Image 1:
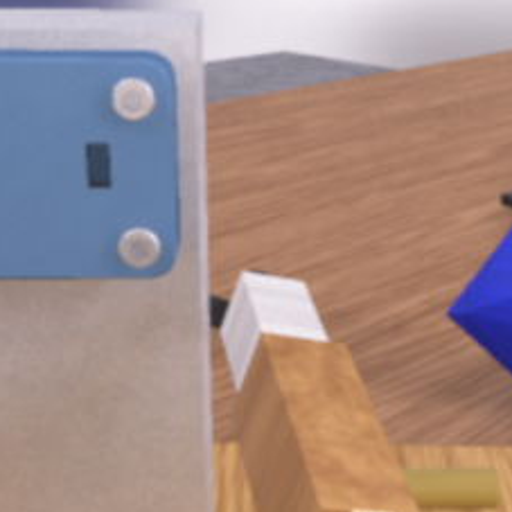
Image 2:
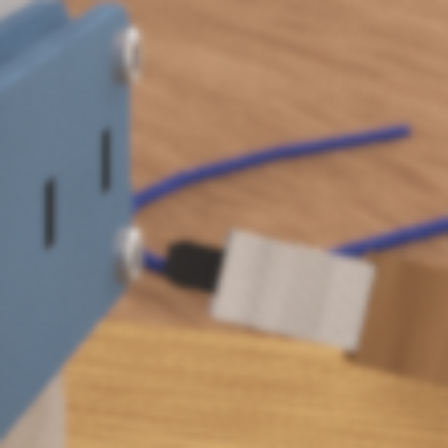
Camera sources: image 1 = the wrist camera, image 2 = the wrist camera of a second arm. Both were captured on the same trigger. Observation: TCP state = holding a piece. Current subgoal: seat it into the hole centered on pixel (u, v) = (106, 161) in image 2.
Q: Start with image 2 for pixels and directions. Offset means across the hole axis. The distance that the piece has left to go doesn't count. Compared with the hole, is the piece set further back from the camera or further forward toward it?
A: Further back
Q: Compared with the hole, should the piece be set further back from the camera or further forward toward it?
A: Further forward
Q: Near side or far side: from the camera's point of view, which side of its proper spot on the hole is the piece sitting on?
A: Far side
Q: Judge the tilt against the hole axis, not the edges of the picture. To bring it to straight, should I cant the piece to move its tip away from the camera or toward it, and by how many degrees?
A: Tip away from the camera, 14.5°
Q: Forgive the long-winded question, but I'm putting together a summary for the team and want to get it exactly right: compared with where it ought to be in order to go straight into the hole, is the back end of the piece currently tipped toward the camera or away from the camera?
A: Away
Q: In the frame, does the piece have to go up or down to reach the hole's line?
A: It has to go up in the frame.
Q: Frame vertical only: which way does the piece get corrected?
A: Toward the top
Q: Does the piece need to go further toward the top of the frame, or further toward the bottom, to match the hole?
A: Further toward the top
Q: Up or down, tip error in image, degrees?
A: Up 9.0°
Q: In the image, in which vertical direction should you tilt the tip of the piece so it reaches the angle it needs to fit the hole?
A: Down
